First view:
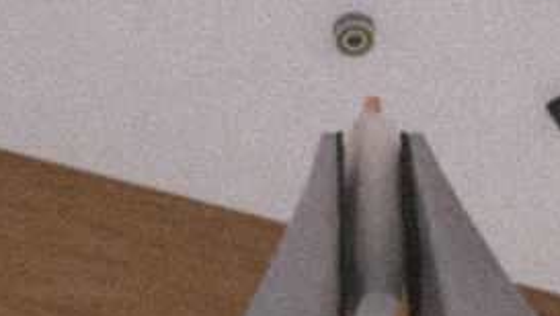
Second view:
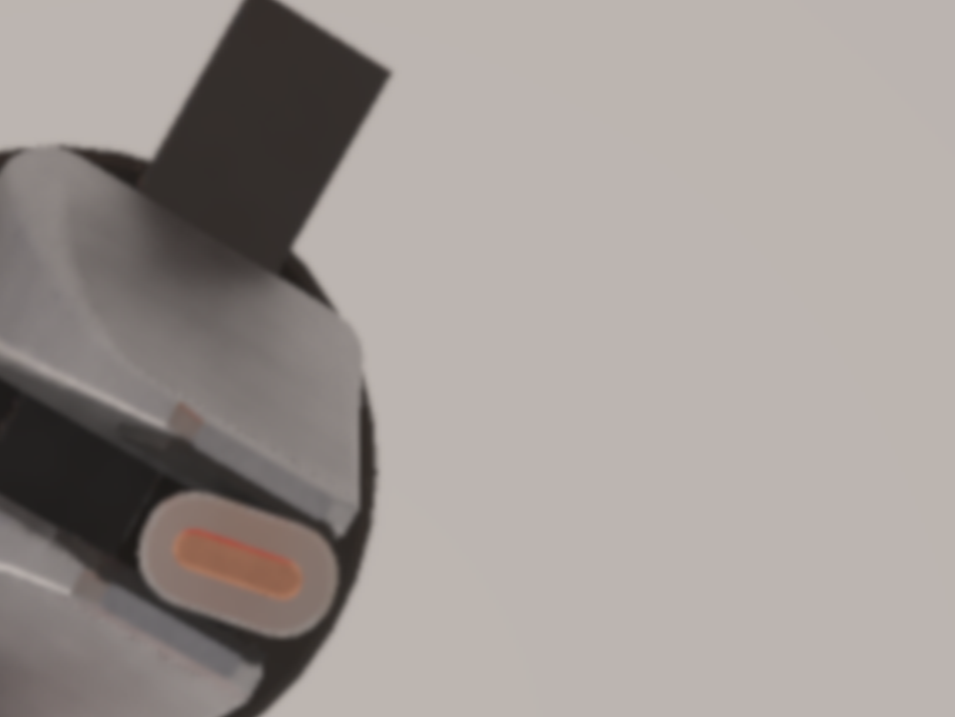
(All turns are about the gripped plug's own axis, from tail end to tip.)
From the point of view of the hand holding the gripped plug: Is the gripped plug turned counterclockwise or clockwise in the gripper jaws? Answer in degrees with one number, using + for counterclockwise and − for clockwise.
-11
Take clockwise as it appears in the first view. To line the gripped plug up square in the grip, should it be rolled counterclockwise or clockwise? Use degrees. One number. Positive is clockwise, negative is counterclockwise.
-11
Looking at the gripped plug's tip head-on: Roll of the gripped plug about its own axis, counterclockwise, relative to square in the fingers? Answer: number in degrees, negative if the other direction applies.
11
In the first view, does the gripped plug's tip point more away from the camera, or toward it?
away
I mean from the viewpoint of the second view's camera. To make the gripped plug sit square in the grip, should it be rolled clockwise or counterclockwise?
clockwise
